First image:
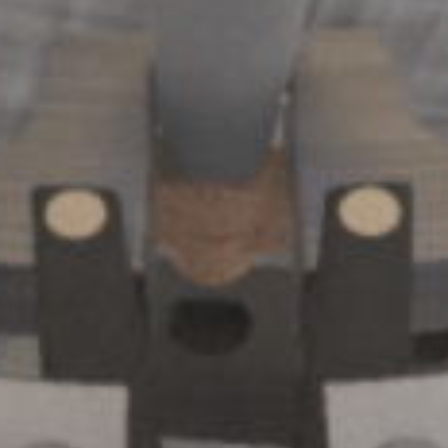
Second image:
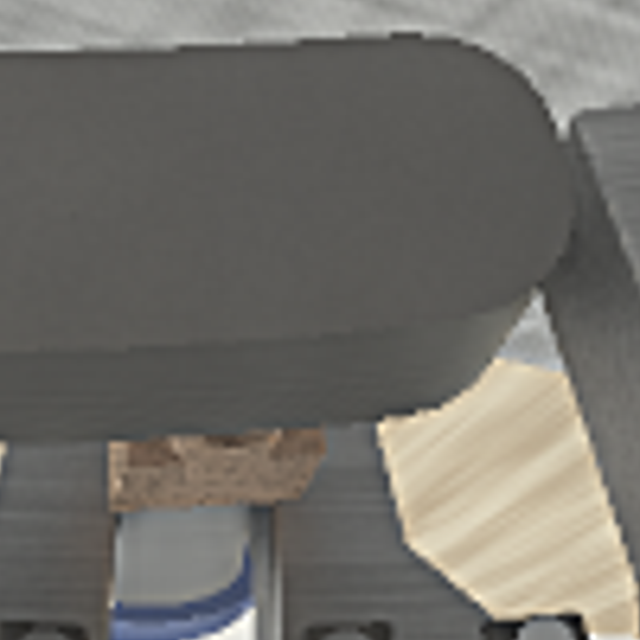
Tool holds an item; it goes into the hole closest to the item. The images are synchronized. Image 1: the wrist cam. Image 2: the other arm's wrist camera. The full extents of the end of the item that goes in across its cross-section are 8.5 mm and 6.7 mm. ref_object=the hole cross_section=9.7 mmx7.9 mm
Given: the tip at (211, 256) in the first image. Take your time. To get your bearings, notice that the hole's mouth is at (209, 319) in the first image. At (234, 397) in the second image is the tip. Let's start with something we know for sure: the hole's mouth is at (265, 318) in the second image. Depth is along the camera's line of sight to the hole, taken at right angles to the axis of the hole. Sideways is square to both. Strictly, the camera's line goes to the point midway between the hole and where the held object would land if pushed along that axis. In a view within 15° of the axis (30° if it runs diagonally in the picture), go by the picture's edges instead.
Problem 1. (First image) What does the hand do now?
It's lined up and straight, so slide it straight in.
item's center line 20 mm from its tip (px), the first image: (216, 144)
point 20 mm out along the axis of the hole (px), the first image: (213, 228)
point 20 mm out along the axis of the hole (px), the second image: (222, 423)
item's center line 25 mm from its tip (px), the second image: (190, 501)
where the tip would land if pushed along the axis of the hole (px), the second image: (266, 317)
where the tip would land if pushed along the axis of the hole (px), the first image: (208, 319)
